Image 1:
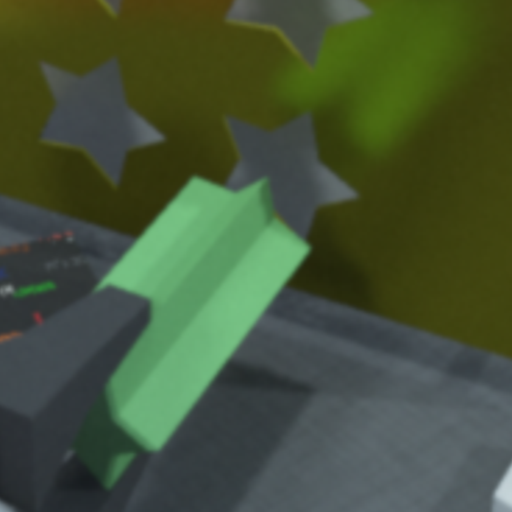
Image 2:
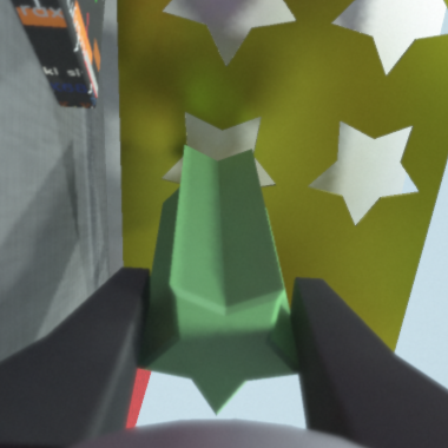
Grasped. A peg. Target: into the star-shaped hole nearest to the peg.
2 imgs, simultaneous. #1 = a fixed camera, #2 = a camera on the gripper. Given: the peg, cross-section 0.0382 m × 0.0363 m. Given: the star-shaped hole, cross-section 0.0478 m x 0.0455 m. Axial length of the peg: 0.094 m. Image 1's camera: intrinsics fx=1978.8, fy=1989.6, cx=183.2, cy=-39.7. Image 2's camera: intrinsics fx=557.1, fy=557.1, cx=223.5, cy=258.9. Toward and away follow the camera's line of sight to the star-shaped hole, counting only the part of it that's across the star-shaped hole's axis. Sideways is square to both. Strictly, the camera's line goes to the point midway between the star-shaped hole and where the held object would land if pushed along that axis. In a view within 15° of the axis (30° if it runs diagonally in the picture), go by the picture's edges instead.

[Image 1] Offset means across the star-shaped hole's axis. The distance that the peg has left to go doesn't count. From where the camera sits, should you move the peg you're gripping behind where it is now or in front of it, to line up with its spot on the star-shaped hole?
In front
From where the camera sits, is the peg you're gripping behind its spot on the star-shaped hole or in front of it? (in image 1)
Behind
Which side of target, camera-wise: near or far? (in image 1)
Far.
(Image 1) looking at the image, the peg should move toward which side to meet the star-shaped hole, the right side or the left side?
the left side
